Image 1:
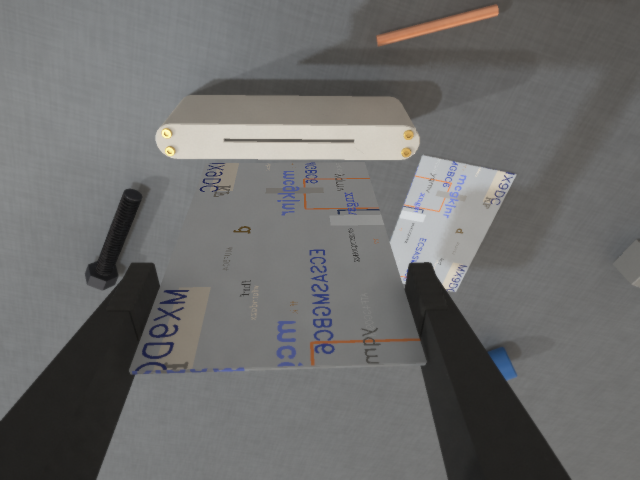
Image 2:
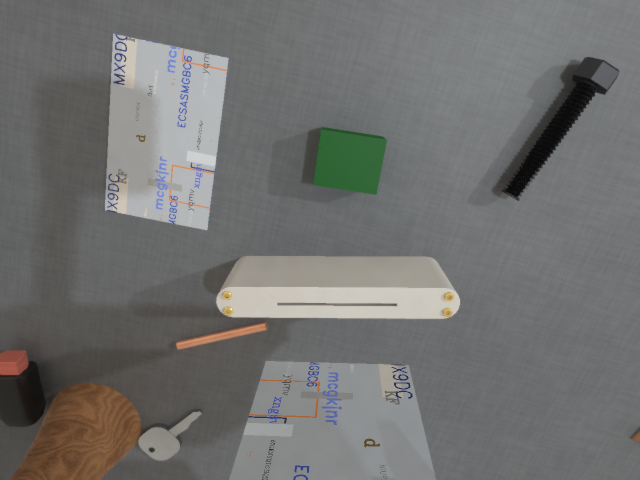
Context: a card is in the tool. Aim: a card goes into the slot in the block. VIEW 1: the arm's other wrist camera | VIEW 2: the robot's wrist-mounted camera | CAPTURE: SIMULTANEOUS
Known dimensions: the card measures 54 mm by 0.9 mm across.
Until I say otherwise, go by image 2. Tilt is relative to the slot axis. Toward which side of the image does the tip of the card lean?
Right
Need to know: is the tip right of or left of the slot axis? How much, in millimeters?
0.5 mm left
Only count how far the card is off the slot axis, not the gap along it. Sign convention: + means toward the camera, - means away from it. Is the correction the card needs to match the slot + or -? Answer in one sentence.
The correction is +.
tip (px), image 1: [286, 163]
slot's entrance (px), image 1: [289, 140]
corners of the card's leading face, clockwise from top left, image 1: [209, 163], [360, 161], [360, 164], [210, 165]
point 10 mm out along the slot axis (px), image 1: [288, 150]
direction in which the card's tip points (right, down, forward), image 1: [-0.05, -0.58, 0.82]
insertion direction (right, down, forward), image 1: [-0.02, -0.56, 0.83]
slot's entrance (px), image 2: [336, 304]
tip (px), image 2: [336, 363]
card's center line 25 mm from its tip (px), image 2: [335, 406]
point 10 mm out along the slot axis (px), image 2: [336, 315]
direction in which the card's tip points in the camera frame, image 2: [0.06, -0.30, 0.95]
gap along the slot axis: 36.7 mm
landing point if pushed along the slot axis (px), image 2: [335, 317]
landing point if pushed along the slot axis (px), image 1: [289, 126]
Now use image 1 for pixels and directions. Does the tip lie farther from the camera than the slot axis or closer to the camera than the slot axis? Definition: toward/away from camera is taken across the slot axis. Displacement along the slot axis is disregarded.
closer
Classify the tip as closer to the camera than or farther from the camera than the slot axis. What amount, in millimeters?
6.3 mm closer
